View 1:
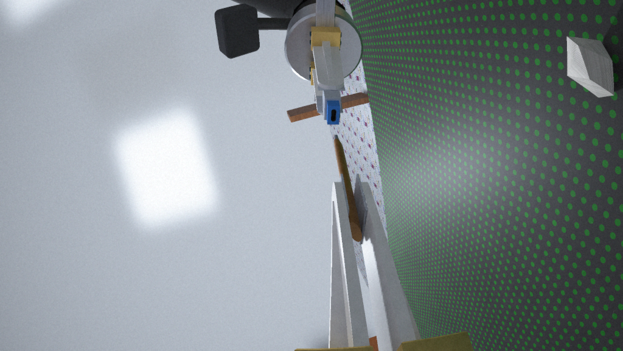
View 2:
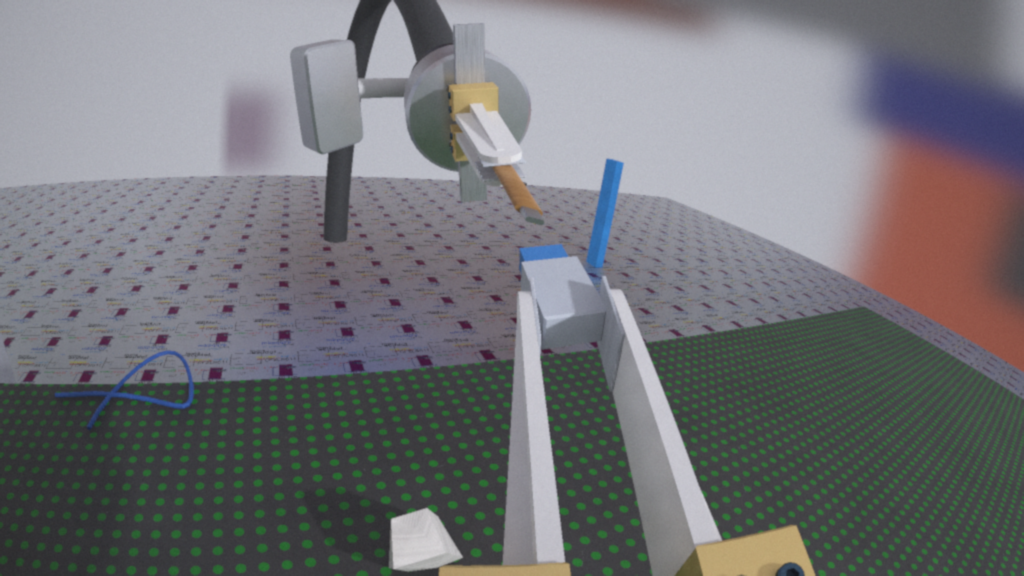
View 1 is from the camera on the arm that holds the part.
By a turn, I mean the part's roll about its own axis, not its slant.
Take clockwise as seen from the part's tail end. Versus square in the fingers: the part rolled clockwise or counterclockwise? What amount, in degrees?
Counterclockwise, 22 deg
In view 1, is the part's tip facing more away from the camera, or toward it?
Away
